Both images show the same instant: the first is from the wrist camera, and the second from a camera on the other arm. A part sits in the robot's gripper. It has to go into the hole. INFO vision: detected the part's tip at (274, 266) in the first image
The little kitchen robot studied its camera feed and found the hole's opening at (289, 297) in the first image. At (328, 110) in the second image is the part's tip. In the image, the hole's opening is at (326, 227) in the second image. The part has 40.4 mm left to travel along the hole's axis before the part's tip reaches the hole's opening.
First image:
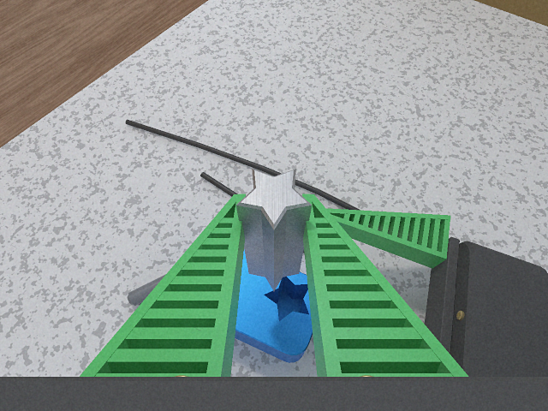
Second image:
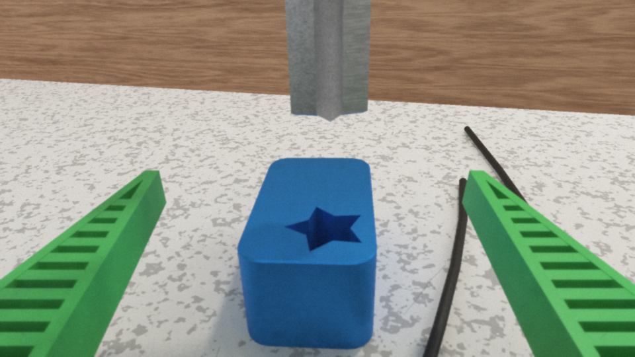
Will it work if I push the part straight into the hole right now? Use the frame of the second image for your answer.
Not yet. Roll the part 24° clockwise, as seen from its top. Move the part 1.4 mm left and 10.4 mm toward the camera. Then slide it straight in.

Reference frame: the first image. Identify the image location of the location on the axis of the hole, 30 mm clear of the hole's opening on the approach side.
(291, 282)

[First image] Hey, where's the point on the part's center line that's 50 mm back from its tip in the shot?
(274, 222)

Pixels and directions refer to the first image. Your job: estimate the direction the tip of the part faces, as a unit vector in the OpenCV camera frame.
[0.00, 0.49, 0.87]

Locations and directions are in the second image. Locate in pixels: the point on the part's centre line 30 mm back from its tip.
(327, 16)

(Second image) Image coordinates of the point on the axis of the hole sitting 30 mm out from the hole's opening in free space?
(325, 151)

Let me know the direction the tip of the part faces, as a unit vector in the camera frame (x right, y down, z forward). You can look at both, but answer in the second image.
[0.03, 0.89, 0.46]

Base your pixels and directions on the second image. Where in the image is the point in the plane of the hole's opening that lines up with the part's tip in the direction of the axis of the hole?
(330, 212)

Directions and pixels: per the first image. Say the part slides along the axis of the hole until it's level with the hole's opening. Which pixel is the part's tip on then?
(273, 289)

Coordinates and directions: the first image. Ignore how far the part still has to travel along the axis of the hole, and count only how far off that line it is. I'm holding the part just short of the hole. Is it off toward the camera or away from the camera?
It's off away from the camera.
